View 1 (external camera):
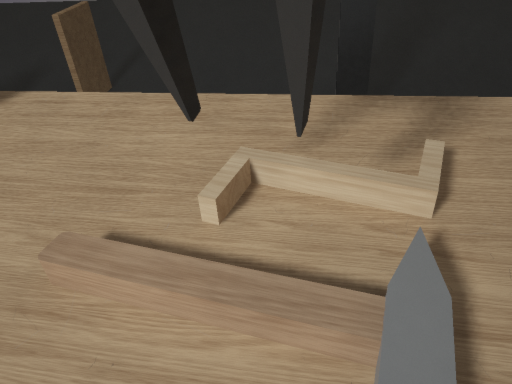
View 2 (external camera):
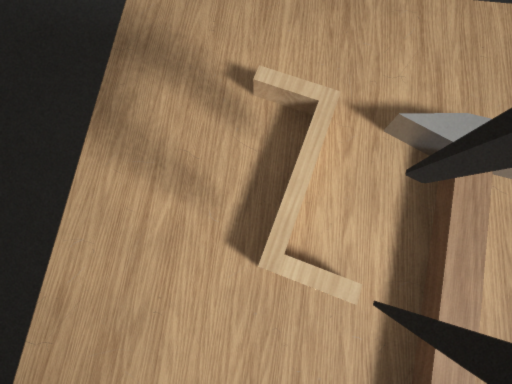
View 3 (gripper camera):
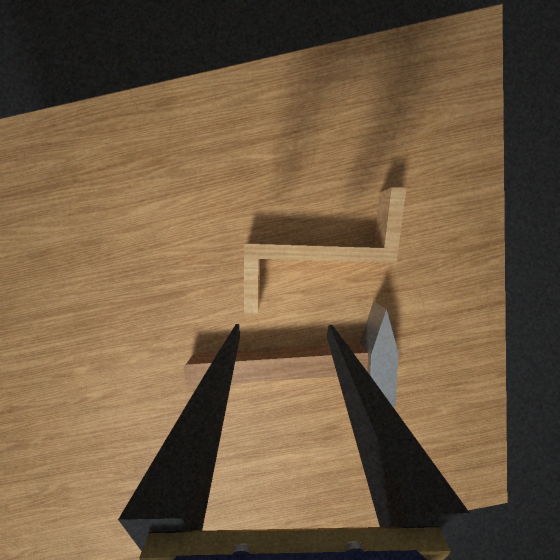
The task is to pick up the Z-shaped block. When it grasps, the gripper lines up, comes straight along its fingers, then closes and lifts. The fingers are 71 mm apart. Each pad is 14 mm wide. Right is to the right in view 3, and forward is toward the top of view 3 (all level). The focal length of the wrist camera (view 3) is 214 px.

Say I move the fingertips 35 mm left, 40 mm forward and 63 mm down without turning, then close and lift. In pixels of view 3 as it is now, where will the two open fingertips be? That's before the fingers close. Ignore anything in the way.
[215, 269] and [282, 270]

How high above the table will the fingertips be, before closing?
22 mm

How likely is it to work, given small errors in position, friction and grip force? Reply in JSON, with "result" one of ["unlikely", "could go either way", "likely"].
{"result": "likely"}
